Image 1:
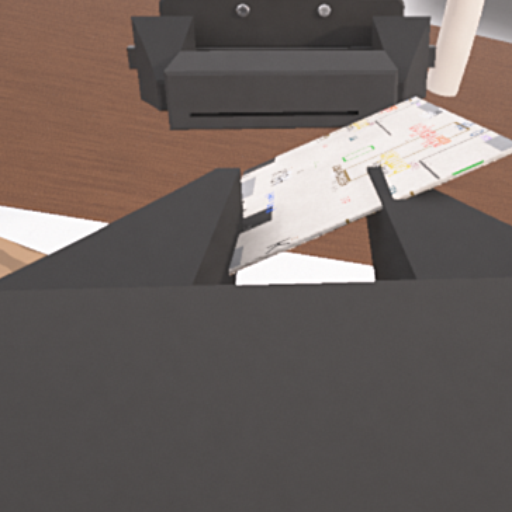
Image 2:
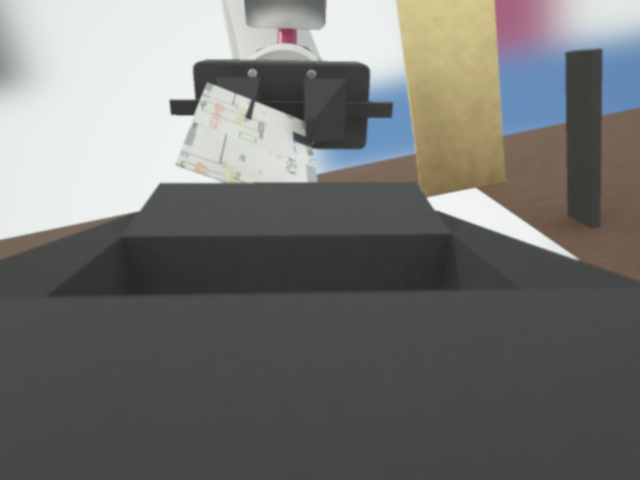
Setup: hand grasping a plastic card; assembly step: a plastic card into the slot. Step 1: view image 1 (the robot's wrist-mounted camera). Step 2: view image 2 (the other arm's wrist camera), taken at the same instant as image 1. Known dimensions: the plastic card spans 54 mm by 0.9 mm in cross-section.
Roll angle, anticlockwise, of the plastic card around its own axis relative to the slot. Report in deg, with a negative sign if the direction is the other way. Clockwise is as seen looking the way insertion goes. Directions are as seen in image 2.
23
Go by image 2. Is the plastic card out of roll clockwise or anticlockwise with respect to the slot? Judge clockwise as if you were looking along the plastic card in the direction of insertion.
Anticlockwise
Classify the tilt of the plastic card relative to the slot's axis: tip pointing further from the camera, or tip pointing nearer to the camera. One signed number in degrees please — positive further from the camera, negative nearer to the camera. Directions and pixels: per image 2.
9
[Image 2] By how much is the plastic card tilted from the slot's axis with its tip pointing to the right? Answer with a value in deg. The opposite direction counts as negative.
2
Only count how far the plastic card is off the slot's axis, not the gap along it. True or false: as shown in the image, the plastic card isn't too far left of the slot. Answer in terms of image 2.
False
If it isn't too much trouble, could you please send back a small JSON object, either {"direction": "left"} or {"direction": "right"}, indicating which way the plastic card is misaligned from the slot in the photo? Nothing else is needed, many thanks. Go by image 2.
{"direction": "left"}
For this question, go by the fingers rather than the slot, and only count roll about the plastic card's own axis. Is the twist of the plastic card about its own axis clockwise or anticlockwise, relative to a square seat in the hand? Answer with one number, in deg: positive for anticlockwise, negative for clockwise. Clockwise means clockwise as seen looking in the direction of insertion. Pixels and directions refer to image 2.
23
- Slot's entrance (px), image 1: [275, 114]
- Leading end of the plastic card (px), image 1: [330, 135]
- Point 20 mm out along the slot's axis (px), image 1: [273, 132]
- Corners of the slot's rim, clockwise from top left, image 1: [191, 112], [356, 111], [356, 115], [192, 117]
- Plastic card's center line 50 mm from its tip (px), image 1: [346, 169]
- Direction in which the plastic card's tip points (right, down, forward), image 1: [-0.11, -0.25, 0.96]
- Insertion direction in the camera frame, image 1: [-0.09, -0.40, 0.91]
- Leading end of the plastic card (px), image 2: [251, 191]
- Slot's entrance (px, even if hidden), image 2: [299, 223]
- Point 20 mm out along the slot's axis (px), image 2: [298, 199]
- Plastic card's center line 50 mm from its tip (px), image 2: [257, 133]
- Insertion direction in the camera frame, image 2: [0.06, 0.46, -0.89]
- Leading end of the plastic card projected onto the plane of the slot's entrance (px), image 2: [245, 221]
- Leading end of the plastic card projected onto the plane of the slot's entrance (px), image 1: [325, 111]
